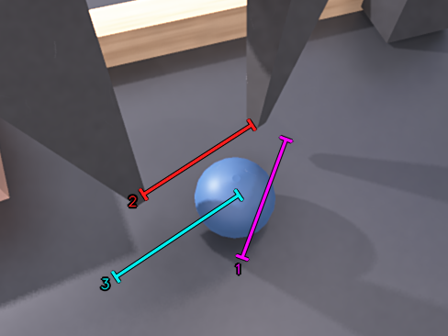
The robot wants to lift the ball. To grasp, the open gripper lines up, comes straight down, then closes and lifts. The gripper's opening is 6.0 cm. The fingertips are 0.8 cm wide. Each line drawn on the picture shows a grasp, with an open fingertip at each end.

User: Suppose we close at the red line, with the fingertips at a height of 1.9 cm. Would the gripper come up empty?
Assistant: Yes.
